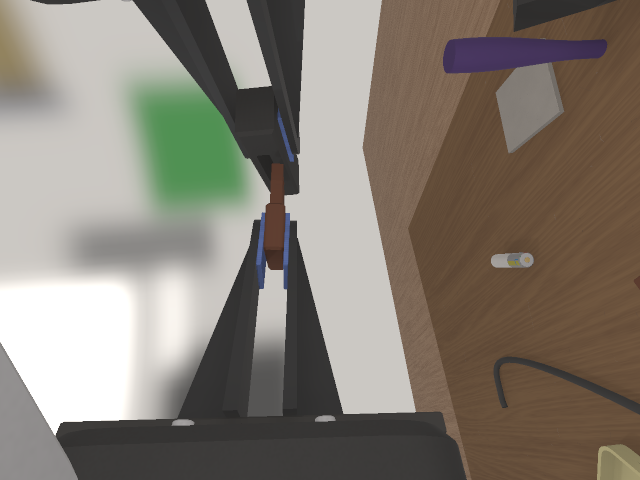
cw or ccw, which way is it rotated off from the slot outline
cw
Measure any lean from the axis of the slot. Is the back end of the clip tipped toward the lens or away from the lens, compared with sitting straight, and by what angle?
Toward the lens, 2.3°
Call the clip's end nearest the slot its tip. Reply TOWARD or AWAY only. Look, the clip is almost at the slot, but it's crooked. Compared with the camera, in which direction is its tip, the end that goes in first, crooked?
AWAY
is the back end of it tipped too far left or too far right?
left
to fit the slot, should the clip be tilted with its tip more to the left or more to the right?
left
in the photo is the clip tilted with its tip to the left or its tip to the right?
right
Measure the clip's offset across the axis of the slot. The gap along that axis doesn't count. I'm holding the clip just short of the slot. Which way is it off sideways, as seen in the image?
Right.
